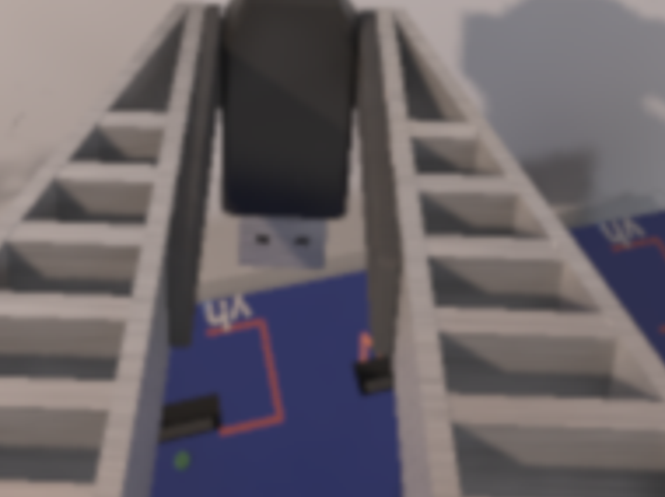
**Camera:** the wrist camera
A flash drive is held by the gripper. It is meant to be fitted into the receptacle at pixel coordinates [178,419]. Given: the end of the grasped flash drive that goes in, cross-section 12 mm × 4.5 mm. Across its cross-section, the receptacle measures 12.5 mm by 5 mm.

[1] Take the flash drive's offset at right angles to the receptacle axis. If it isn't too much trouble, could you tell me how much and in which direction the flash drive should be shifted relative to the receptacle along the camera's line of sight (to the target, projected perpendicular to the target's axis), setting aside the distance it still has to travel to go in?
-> 4 mm toward the camera
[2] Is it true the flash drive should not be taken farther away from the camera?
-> Yes
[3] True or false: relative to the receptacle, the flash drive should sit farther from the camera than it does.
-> False
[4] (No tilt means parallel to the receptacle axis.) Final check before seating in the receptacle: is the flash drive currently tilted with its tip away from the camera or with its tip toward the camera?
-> It is tilted with its tip 2° away from the camera.
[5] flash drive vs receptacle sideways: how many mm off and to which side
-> 15 mm, right
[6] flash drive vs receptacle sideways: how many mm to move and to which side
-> 15 mm, left
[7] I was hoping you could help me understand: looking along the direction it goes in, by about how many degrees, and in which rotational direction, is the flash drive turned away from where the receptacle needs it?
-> 14° clockwise
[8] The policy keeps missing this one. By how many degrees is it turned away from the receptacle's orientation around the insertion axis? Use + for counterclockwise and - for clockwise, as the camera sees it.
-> -14°
